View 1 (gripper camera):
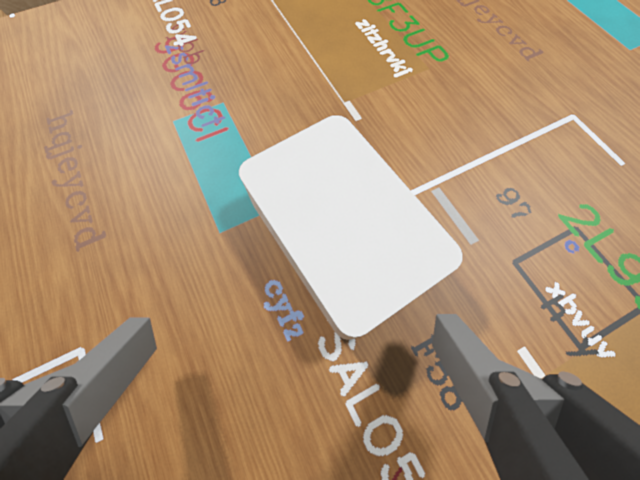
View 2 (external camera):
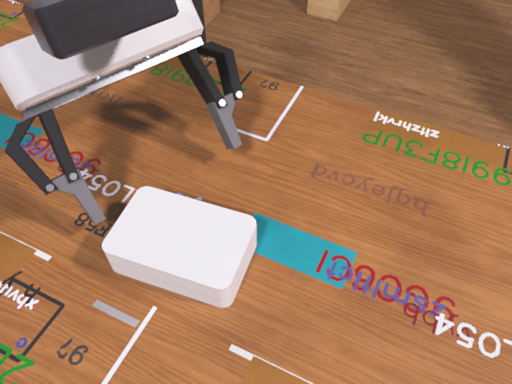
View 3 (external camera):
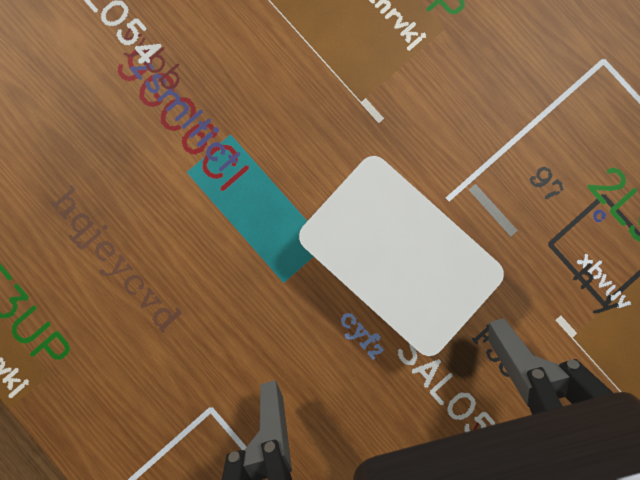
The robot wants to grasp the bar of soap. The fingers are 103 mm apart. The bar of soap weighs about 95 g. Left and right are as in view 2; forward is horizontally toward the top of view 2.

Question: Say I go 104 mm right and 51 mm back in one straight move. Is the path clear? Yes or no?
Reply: No
